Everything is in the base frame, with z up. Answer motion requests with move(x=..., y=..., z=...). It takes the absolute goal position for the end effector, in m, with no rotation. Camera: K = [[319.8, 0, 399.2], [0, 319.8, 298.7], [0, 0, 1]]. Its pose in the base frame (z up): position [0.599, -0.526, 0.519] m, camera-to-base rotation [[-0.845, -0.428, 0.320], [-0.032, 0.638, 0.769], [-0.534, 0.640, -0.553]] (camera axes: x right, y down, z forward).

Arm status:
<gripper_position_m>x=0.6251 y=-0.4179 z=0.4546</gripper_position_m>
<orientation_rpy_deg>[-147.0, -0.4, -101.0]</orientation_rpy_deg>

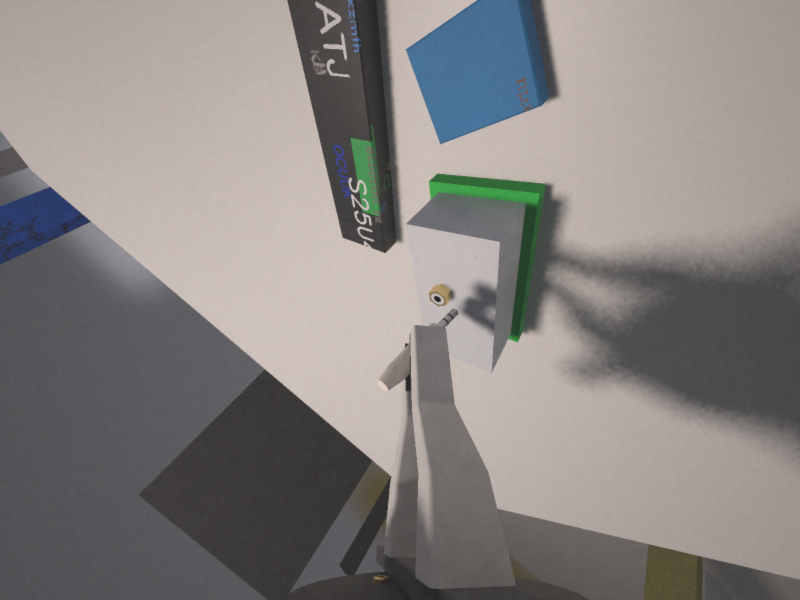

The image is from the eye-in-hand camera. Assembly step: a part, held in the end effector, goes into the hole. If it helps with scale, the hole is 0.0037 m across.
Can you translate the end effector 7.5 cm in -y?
move(x=0.6251, y=-0.4929, z=0.4546)
